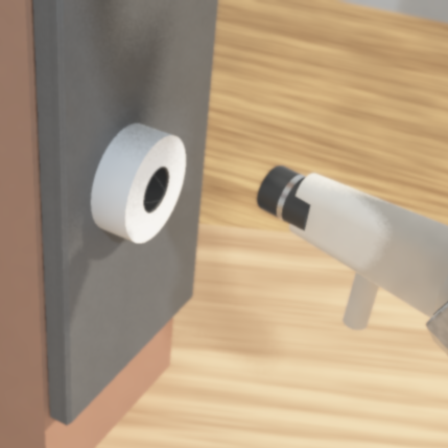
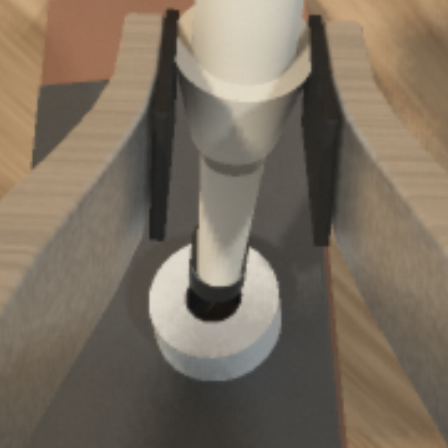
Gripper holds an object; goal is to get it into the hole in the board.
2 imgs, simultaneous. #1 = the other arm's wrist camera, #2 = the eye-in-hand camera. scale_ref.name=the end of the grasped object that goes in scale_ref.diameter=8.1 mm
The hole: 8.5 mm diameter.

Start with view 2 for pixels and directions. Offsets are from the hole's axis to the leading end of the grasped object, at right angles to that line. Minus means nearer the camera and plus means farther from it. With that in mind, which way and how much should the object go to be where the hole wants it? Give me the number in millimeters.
+11 mm

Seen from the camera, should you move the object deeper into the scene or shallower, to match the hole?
Deeper

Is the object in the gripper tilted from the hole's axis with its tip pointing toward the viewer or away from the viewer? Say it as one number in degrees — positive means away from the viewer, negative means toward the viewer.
-0.3

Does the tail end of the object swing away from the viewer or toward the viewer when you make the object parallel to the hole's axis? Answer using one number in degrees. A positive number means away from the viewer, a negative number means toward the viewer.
-0.3

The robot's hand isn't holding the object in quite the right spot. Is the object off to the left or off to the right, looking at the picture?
It's off to the right.

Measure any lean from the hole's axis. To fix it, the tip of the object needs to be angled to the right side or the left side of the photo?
It needs to be angled to the right side.

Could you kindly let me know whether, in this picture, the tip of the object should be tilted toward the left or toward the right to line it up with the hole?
The tip should be tilted toward the right.
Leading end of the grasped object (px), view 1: (270, 186)
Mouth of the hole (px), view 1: (156, 190)
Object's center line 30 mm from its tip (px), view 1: (433, 268)
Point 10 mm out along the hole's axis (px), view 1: (203, 207)
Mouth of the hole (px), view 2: (213, 296)
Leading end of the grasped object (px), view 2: (216, 278)
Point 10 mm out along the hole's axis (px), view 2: (207, 262)
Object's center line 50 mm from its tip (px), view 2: (244, 41)
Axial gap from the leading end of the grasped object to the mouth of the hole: 23 mm
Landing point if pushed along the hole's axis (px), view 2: (230, 358)
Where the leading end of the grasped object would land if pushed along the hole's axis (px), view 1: (152, 144)

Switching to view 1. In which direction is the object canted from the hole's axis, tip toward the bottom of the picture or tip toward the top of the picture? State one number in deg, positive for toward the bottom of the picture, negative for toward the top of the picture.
-6.6
